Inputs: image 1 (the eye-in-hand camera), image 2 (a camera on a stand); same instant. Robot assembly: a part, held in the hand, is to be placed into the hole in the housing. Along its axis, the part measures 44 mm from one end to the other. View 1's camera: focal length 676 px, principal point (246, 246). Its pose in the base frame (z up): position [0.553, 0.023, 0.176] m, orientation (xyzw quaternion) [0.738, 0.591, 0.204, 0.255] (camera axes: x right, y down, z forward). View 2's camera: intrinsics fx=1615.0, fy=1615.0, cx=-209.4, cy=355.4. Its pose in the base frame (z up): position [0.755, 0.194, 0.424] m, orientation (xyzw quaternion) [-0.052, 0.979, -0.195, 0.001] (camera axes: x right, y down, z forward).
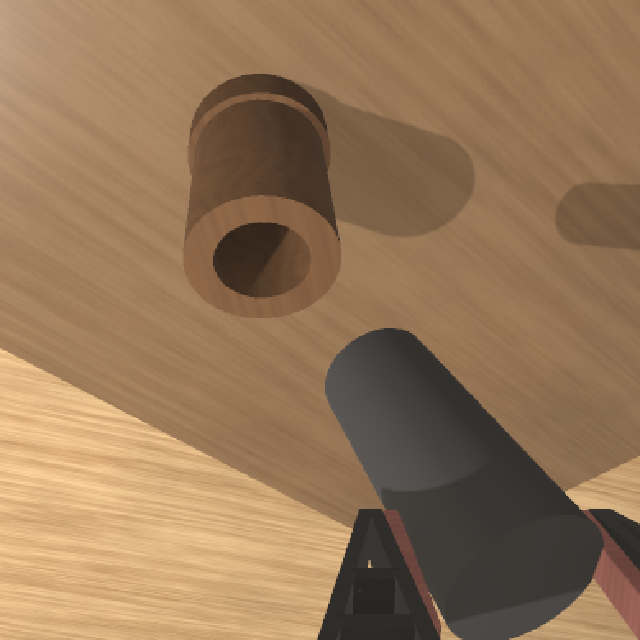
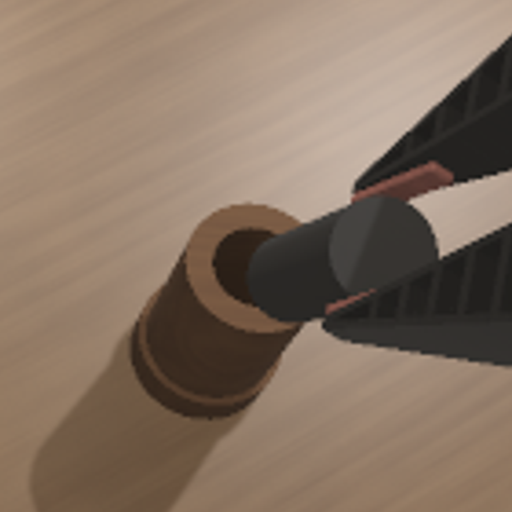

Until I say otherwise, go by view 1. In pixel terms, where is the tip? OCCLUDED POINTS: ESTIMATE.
(376, 375)
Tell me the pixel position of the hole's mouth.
(262, 261)
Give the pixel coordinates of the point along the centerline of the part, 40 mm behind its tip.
(505, 553)
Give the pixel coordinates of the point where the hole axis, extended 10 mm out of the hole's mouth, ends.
(262, 290)
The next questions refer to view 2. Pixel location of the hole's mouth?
(256, 267)
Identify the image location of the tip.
(290, 278)
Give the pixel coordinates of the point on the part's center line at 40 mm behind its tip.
(373, 255)
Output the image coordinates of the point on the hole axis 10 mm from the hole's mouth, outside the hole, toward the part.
(268, 249)
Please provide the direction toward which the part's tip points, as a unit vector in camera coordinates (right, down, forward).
[-0.12, 0.07, 0.99]
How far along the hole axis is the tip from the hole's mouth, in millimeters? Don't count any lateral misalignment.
35.4 mm
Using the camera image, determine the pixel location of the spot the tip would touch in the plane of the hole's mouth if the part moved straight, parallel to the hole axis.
(246, 339)
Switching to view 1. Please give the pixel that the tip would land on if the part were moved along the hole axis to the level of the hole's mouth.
(352, 255)
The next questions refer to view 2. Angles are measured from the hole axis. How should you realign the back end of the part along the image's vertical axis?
Tilt it up
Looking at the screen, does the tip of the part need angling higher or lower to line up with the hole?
Lower
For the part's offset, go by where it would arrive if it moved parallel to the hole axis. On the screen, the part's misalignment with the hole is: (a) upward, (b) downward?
(b) downward
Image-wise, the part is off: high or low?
Low
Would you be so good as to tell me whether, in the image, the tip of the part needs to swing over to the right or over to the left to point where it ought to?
It needs to swing 5.8° over to the right.
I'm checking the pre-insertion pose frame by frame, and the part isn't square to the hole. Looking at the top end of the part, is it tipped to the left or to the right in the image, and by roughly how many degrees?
To the right, about 5.8°
